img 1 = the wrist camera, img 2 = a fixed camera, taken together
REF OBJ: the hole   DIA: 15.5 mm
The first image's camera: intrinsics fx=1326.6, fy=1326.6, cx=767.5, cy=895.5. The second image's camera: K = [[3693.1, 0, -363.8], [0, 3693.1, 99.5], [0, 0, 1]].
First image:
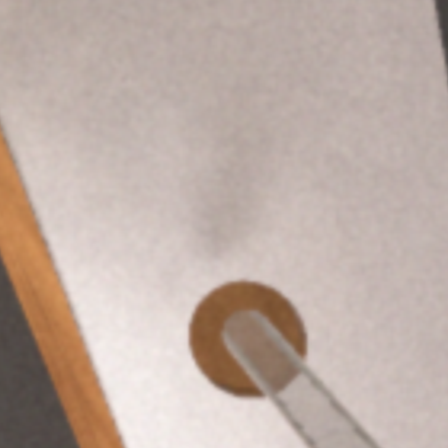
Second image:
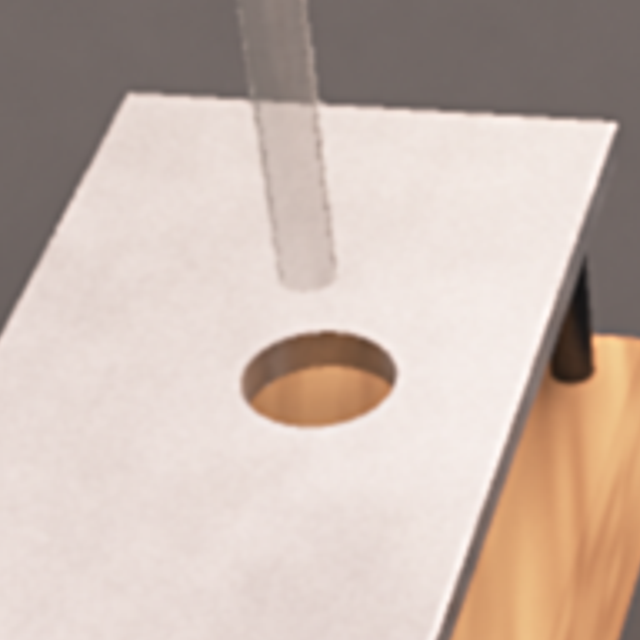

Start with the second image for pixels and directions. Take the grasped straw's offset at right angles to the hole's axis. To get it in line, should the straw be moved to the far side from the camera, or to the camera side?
To the far side from the camera, 7.9 mm.
